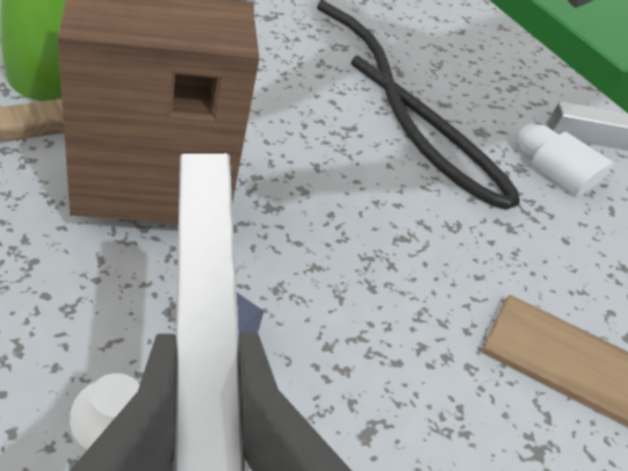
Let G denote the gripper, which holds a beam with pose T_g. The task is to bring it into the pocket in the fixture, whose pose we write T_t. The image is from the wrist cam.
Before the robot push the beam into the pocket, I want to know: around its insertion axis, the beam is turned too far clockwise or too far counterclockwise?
Too far counterclockwise

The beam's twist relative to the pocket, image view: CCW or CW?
CCW

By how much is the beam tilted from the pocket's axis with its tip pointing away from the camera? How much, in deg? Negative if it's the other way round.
0

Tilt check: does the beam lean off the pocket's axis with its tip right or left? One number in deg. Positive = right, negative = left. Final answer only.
1

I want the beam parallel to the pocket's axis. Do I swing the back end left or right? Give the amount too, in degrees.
right, 1 degree

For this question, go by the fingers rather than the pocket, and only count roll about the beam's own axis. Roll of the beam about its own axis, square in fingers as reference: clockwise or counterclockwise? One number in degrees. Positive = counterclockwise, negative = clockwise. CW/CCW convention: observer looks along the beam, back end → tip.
0

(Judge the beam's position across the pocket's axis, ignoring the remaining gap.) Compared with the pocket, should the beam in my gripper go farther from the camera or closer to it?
It should go farther from the camera.

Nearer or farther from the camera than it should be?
nearer

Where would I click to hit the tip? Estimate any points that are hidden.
(205, 174)

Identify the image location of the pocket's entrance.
(194, 97)

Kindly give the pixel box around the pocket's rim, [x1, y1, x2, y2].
[172, 76, 217, 117]

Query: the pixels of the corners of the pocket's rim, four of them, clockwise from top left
(175, 76), (217, 80), (212, 117), (172, 113)

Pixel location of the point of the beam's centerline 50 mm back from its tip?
(206, 296)

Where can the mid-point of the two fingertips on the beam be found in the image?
(207, 366)

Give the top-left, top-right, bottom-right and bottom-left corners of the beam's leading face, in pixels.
(179, 154), (229, 153), (228, 193), (181, 194)

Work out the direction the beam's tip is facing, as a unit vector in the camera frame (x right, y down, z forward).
[-0.01, -0.81, 0.59]

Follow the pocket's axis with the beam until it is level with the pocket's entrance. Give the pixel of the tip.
(202, 71)

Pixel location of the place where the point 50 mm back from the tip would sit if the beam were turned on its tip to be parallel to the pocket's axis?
(208, 296)

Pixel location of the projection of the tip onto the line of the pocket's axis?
(195, 201)
